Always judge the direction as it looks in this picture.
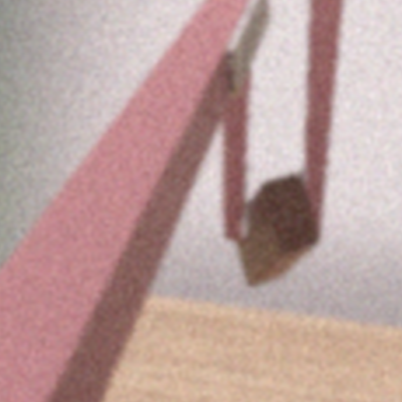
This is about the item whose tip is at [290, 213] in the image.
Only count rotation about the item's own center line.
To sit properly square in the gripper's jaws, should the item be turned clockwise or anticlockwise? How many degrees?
Clockwise, 19 degrees
